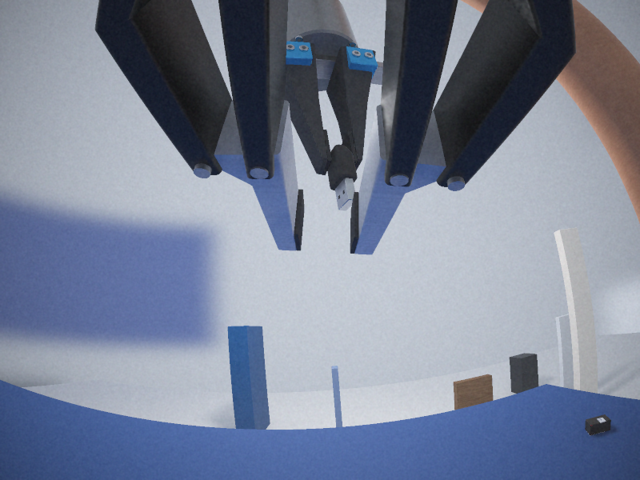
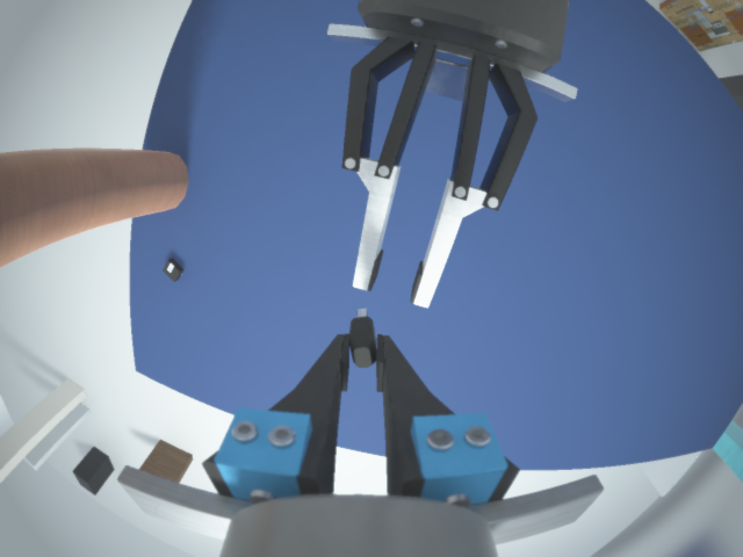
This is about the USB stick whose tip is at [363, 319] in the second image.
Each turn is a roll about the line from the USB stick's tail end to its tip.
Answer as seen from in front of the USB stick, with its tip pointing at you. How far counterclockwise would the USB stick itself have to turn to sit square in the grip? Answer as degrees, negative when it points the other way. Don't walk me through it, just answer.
9
